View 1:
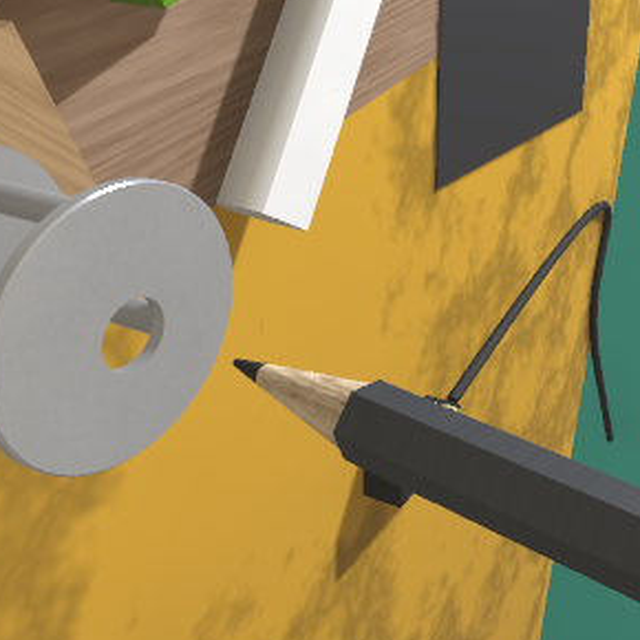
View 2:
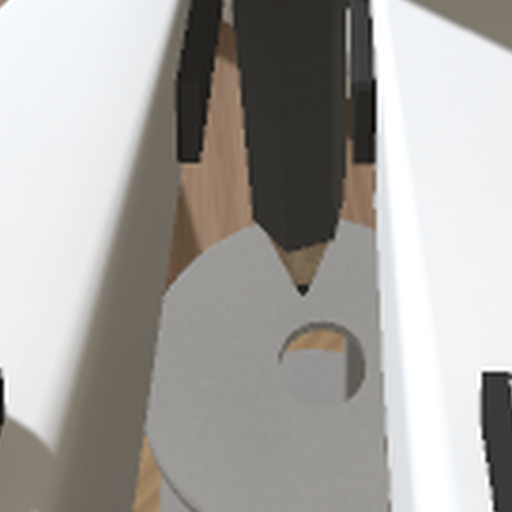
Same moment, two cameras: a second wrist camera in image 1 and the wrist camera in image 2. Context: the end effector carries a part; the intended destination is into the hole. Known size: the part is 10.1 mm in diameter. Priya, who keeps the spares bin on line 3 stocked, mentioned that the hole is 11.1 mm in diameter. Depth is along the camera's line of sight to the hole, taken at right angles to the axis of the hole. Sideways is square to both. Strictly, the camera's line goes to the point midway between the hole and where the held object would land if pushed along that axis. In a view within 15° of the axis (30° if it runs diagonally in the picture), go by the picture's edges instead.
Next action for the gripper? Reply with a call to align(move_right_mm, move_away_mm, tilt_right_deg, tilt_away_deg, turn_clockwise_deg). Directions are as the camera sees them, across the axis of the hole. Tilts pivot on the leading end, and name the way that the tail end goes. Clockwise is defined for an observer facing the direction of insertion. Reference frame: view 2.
align(2.2, 1.6, 0, 8, 0)
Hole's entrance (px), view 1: (134,335)
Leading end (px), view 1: (235,362)
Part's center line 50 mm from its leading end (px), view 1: (558,507)
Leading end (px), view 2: (303,290)
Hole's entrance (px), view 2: (322,363)
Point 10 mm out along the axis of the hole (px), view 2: (322,322)
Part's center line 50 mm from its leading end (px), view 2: (293,74)
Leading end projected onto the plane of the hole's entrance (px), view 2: (304,376)
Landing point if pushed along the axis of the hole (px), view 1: (122,327)
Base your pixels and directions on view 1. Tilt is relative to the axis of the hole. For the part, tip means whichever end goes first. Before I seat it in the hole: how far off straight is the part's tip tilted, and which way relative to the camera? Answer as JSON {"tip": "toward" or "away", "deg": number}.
{"tip": "away", "deg": 6}
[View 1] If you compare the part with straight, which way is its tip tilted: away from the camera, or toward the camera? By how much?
Away from the camera, 6 degrees
